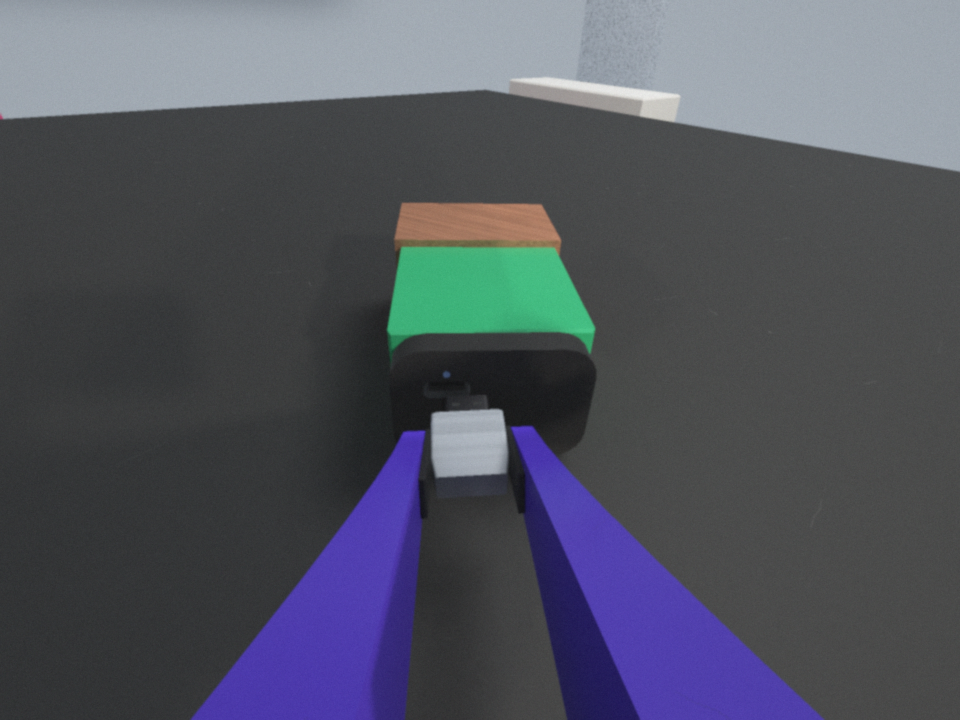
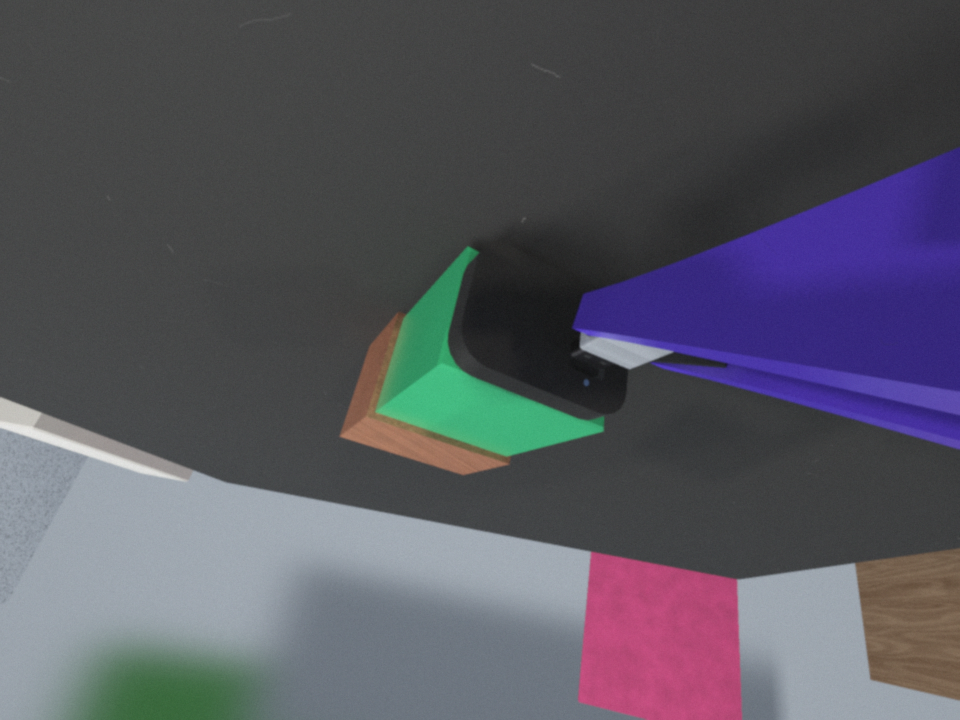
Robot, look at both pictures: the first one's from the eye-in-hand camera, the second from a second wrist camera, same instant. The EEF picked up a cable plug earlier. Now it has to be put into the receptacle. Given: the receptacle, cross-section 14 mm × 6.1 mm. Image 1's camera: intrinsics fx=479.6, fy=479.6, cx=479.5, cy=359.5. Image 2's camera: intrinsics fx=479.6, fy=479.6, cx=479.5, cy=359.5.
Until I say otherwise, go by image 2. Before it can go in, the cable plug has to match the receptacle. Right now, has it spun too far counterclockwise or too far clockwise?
counterclockwise
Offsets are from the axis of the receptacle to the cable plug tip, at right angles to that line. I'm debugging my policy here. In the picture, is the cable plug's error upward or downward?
Upward
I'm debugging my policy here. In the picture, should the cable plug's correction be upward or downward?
Downward
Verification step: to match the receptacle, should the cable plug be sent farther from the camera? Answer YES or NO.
YES
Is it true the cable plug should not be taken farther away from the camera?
No
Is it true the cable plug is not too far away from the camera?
Yes
